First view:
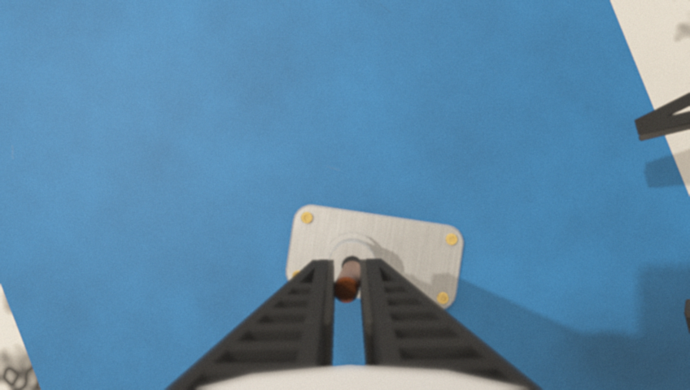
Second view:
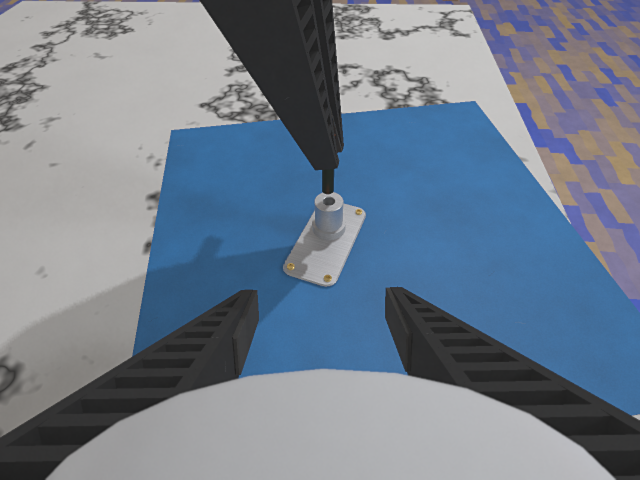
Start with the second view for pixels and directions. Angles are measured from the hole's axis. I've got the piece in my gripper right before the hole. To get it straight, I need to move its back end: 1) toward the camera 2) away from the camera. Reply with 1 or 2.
1
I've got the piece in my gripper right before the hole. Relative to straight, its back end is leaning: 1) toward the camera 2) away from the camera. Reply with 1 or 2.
2
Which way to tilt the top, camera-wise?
Toward the camera.
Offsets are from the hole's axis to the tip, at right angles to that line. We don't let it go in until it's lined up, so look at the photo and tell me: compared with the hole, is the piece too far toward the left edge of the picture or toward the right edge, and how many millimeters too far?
Toward the left edge, 1 mm
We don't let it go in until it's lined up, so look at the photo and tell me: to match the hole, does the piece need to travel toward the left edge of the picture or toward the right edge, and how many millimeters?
Toward the right edge, 1 mm
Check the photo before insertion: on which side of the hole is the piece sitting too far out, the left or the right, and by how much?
The left, 1 mm
